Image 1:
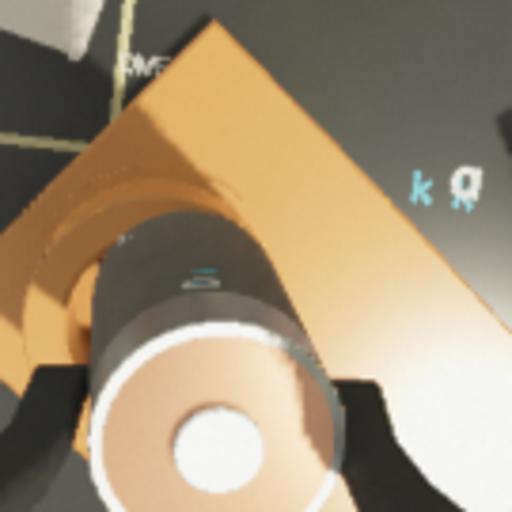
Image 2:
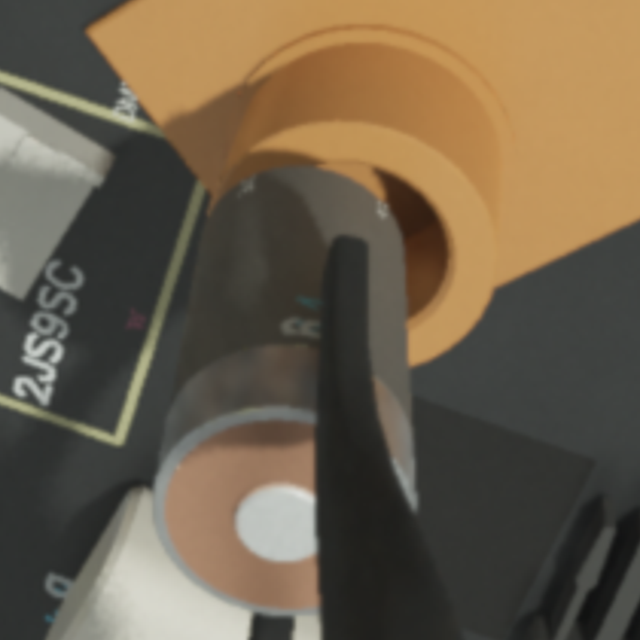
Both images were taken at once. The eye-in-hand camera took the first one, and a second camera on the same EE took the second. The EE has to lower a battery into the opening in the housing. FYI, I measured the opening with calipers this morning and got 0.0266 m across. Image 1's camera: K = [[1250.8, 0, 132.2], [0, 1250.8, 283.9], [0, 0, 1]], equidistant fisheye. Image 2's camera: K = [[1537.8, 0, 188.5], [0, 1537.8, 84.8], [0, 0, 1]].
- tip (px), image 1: (186,302)
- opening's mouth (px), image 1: (156,330)
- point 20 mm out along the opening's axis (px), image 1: (158,363)
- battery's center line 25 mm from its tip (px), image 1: (199,363)
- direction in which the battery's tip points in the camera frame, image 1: [-0.02, -0.27, 0.96]
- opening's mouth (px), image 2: (348,253)
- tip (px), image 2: (301,254)
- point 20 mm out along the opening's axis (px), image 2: (329,339)
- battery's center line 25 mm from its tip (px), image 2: (293,369)
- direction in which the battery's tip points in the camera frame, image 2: [0.10, -0.42, 0.90]
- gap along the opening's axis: 9.0 mm
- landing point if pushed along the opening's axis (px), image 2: (310,218)
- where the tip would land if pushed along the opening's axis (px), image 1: (184,290)

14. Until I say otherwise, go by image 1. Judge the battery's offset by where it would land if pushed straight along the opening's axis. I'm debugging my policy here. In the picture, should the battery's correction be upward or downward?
Downward

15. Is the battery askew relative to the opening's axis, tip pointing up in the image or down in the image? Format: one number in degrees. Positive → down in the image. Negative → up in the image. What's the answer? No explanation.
-6

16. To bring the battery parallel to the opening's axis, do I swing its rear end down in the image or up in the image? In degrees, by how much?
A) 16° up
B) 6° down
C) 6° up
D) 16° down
C

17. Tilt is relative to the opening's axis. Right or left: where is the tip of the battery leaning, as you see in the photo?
left

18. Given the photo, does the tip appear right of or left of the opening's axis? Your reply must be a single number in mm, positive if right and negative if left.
4.0

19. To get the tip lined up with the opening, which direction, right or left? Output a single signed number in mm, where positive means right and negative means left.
-4.0
